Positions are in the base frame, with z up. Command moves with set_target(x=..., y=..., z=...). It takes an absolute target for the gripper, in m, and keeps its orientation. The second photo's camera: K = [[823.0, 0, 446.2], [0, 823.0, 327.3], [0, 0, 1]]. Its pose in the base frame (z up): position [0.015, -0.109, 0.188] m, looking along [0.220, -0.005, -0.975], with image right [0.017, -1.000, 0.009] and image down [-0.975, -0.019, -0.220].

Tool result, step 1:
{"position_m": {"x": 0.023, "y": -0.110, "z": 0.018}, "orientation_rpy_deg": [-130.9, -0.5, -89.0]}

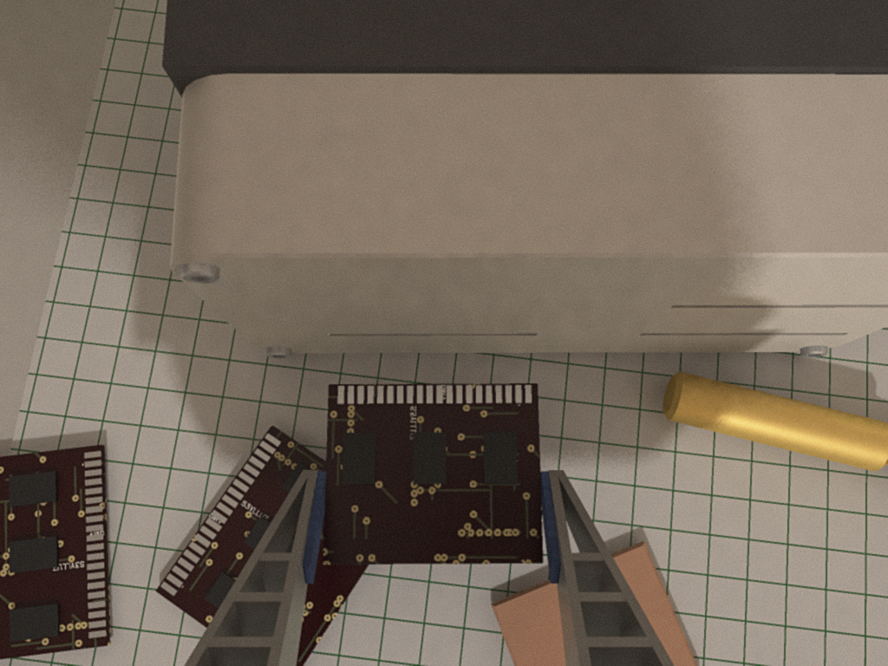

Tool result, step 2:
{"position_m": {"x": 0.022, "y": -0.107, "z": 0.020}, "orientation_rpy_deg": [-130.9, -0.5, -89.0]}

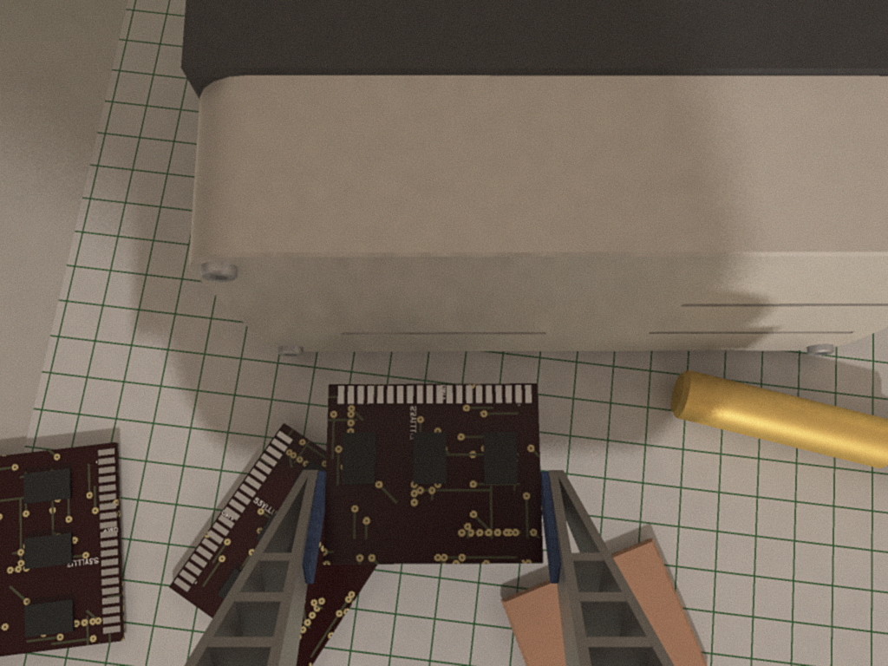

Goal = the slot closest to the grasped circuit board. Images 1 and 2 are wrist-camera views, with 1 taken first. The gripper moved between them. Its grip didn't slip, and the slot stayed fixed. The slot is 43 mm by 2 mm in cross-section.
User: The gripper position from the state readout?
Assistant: {"x": 0.022, "y": -0.107, "z": 0.020}

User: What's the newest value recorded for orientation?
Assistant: [-130.9, -0.5, -89.0]

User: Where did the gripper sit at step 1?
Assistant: {"x": 0.023, "y": -0.110, "z": 0.018}
